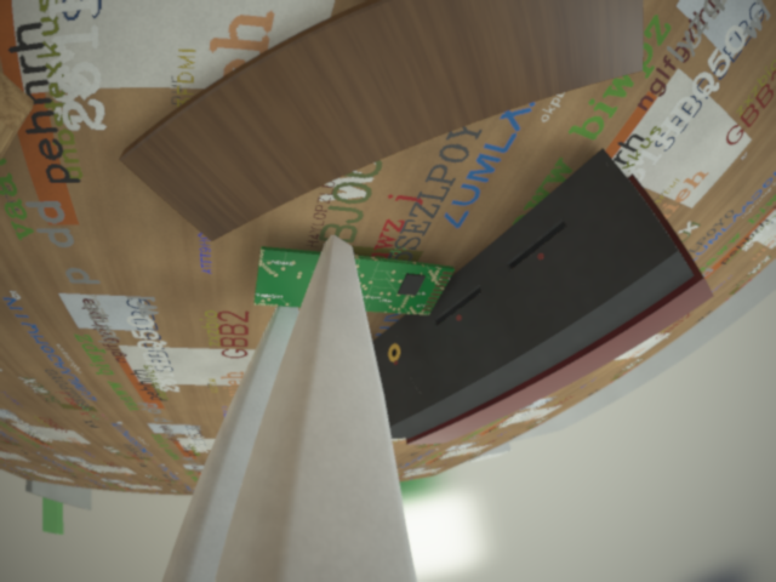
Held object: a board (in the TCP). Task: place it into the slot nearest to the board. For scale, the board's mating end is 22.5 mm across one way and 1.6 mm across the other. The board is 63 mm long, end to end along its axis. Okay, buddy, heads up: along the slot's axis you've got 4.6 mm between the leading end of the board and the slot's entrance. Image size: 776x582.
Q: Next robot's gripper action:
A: Swing the board's tail end 10° up in the image and 12° closer to the camera, pivoting on its tip. Roll it 10° clockwise, as seen from its tail end. Move the board 4 mm down in the image and 5 mm closer to the camera. Then guide it straight in.
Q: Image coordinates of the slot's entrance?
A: (456, 307)
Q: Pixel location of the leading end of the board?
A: (441, 291)
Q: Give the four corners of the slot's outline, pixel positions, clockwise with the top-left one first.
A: (434, 320), (478, 287), (480, 291), (435, 325)
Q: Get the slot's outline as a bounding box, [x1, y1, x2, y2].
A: [434, 287, 480, 325]
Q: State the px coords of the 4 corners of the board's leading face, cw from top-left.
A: (453, 266), (455, 269), (429, 314), (428, 311)
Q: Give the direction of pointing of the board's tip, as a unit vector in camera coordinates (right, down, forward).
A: [0.92, 0.07, 0.39]
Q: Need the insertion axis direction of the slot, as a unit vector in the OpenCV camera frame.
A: [0.79, 0.21, 0.57]
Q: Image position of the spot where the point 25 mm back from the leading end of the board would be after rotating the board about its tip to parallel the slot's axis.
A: (384, 274)
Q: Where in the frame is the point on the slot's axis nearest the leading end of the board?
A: (446, 304)
